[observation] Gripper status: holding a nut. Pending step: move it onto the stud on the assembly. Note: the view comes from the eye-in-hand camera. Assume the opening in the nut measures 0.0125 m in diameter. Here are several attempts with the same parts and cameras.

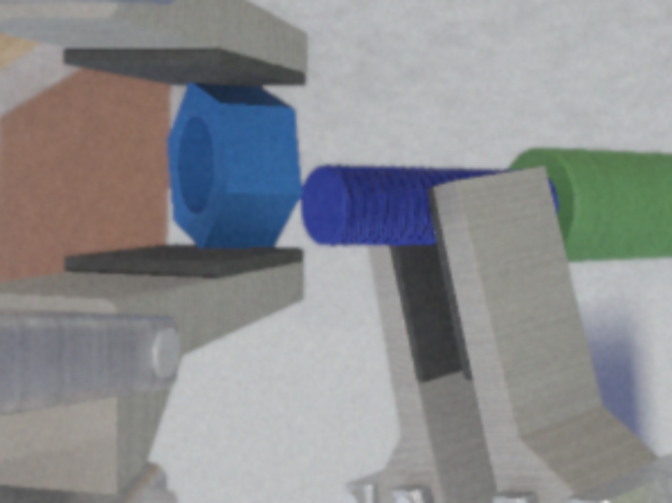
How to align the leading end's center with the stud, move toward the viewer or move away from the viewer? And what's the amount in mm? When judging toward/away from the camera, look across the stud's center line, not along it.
Away, 4 mm
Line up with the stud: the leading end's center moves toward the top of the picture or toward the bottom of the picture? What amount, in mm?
Down, 5 mm
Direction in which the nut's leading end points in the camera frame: [0.83, -0.02, 0.55]

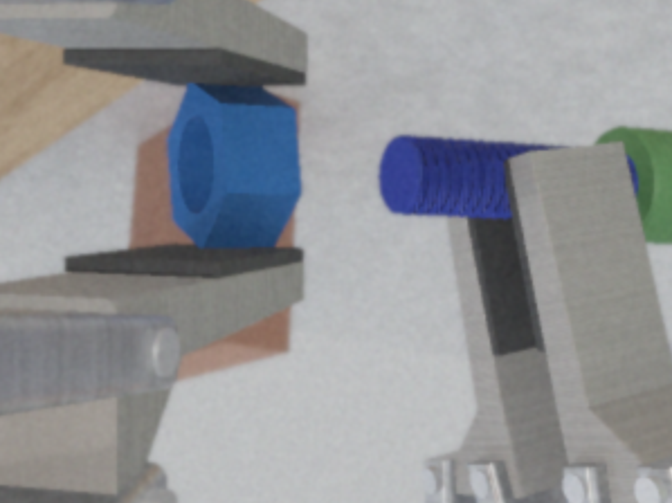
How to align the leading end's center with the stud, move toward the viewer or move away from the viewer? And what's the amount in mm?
Away, 2 mm
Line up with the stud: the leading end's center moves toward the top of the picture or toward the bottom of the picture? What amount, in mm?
0 mm
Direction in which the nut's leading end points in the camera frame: [0.83, -0.02, 0.55]

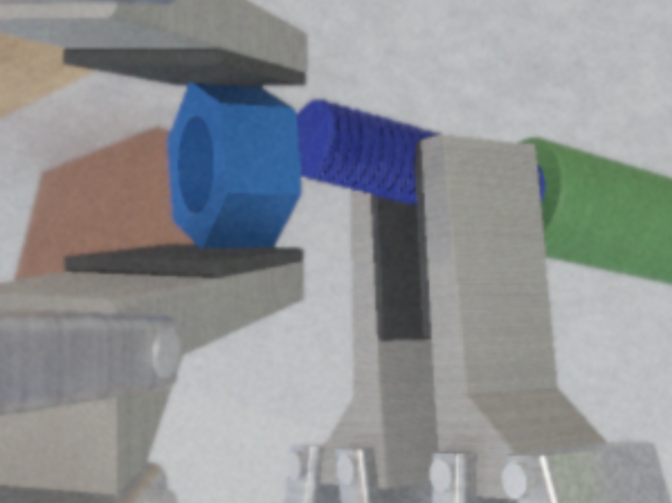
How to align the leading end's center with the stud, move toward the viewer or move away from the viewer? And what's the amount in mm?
Away, 8 mm
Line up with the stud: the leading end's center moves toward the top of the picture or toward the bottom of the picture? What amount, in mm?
Up, 5 mm
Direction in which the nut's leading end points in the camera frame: [0.83, -0.02, 0.55]

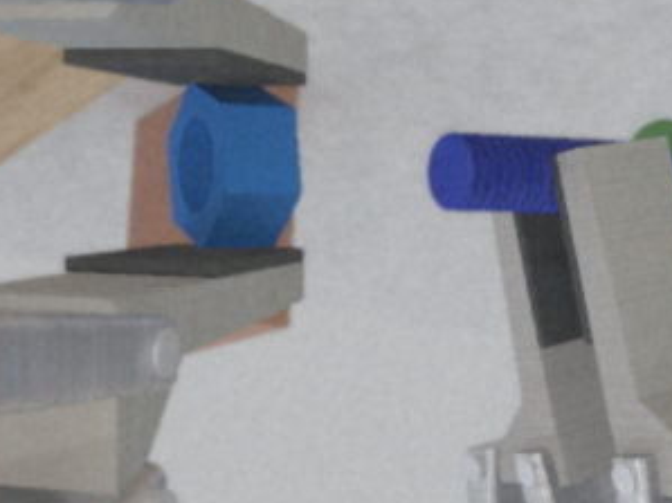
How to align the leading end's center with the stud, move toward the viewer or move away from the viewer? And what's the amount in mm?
0 mm
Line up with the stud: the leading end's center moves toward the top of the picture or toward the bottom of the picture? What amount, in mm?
0 mm
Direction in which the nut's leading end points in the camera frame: [0.83, -0.02, 0.55]

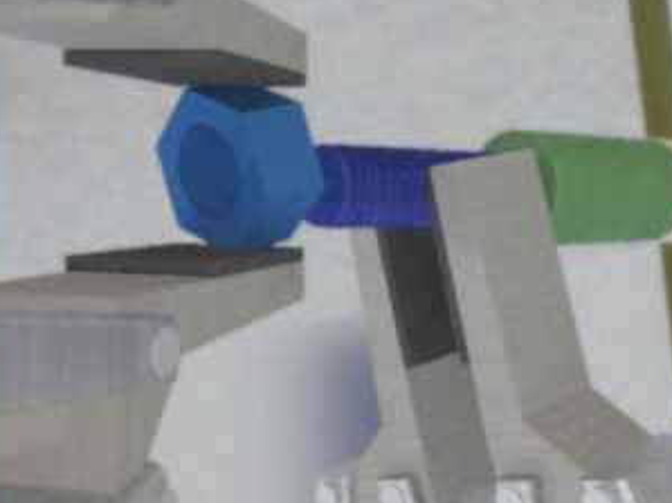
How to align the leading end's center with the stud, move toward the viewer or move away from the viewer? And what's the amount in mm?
Toward, 3 mm
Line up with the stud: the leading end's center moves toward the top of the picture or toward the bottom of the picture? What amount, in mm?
Down, 3 mm
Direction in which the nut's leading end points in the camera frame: [0.64, -0.23, 0.73]

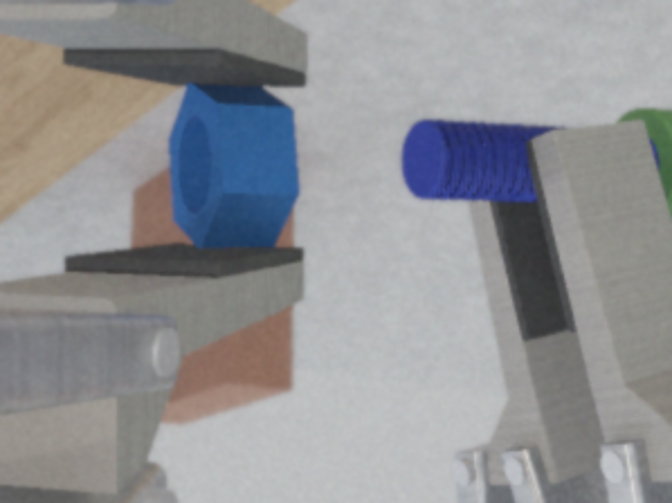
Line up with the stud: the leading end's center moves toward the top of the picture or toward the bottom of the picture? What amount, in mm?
Up, 2 mm
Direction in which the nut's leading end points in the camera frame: [0.85, -0.02, 0.53]

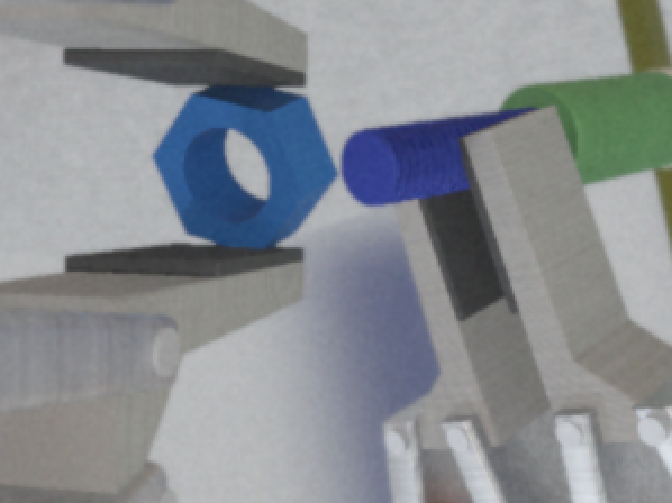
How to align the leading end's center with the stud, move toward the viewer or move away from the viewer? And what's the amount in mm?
0 mm
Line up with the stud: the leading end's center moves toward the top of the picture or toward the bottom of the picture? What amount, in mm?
Down, 4 mm
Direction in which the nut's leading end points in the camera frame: [0.37, -0.34, 0.87]

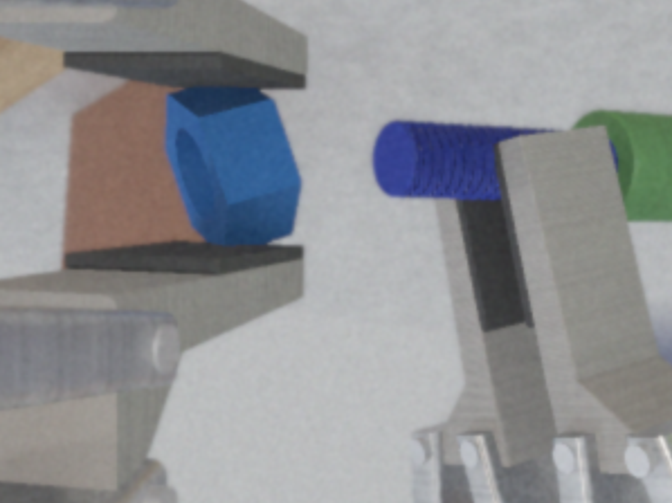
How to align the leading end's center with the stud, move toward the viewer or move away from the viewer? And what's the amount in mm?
Away, 7 mm
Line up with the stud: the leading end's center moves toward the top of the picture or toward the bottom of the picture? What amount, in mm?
0 mm
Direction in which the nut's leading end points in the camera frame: [0.85, -0.30, 0.44]
